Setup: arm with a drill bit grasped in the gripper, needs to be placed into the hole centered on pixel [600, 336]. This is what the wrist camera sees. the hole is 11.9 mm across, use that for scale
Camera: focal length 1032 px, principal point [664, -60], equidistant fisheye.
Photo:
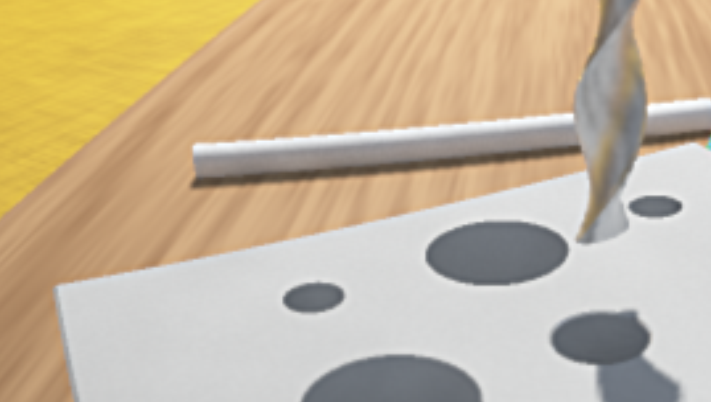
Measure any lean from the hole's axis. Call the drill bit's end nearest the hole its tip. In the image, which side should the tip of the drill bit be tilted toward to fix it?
Right

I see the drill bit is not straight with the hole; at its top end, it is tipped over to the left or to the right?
It is tipped to the right.

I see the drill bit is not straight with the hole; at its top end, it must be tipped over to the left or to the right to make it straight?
It must be tipped to the left.

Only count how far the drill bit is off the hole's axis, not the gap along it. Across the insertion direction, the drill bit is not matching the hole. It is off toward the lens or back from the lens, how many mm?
Back from the lens, 10 mm.
